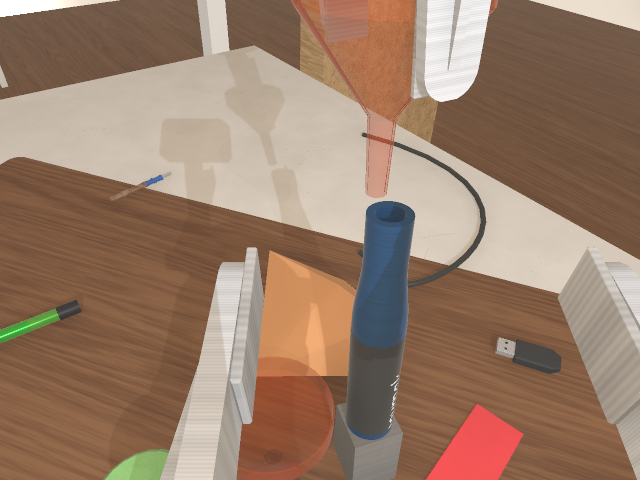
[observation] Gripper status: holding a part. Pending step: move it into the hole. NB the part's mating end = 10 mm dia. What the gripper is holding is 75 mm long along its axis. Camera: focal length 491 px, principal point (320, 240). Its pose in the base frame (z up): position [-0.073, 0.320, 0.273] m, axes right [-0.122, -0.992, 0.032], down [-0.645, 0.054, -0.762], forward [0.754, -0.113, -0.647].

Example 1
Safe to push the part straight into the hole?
No. Shift the part 6.1 mm right and 1.2 mm closer to the camera. Then push it straight in.
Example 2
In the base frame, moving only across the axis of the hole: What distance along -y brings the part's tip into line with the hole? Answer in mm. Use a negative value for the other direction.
+5.5
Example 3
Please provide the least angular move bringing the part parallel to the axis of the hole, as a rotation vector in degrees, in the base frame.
[0, 0, 0]
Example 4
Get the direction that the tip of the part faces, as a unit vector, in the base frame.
[-0.08, -0.02, -1.00]
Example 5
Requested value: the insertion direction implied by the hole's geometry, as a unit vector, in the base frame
[-0.08, -0.02, -1.00]
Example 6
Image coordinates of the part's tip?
(375, 192)
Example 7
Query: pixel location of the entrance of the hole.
(390, 213)
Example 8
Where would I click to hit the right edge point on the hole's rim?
(406, 215)
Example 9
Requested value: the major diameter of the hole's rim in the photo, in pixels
32 px
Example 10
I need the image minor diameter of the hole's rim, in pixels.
17 px
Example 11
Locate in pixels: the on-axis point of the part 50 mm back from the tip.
(387, 52)
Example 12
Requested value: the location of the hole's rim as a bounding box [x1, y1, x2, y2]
[374, 205, 406, 222]
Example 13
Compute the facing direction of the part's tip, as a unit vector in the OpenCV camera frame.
[0.00, 0.81, 0.58]
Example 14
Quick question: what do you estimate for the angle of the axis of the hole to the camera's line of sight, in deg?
57.8°
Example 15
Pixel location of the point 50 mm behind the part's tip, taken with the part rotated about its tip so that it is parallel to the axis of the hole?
(387, 52)
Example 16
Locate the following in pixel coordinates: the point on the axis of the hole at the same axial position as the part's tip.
(392, 195)
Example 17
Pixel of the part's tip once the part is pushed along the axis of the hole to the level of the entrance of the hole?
(374, 210)
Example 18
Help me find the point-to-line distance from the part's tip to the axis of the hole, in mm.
6.2 mm
